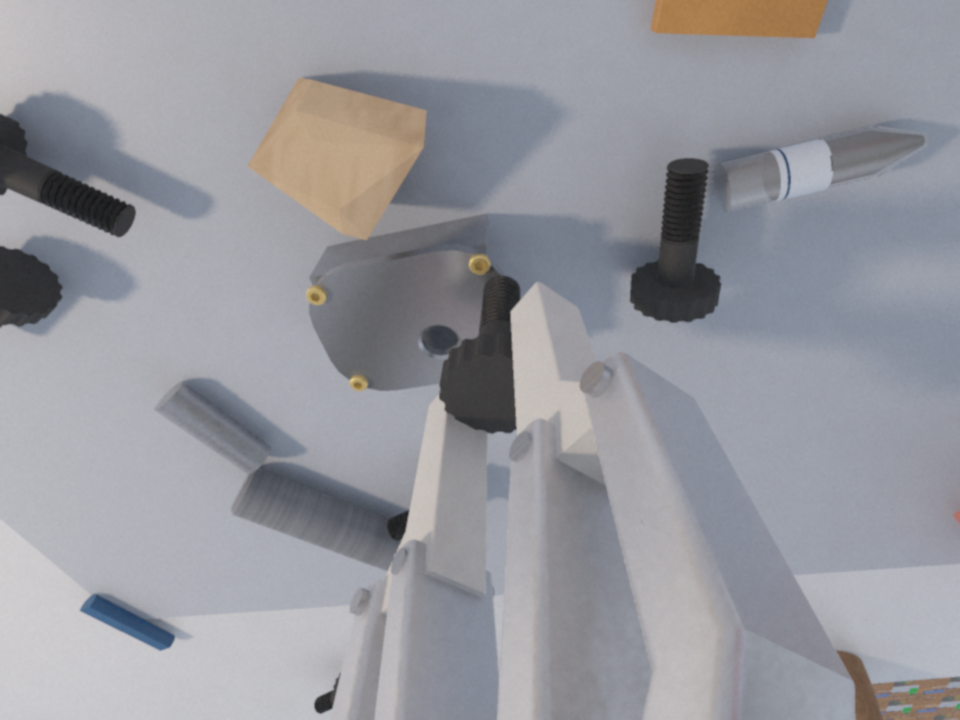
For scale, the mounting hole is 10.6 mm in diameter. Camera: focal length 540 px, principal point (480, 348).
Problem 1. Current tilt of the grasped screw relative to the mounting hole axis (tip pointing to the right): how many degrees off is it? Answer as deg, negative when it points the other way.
1
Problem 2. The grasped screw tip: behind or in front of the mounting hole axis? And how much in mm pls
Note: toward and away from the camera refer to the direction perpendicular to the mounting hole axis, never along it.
In front, 20 mm
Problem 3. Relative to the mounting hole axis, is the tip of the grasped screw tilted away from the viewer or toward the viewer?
Toward
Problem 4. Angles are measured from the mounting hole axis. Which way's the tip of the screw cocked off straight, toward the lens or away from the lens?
Toward
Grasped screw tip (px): (502, 290)
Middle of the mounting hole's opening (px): (439, 342)
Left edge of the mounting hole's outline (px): (421, 340)
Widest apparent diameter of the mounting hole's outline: 37 px
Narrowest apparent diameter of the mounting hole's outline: 30 px
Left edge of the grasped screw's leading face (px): (484, 288)
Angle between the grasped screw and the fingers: 7 degrees
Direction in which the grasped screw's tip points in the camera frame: [0.07, -0.66, 0.75]
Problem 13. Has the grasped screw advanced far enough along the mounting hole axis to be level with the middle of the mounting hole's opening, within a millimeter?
Yes
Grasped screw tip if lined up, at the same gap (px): (439, 343)
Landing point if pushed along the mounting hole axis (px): (502, 289)
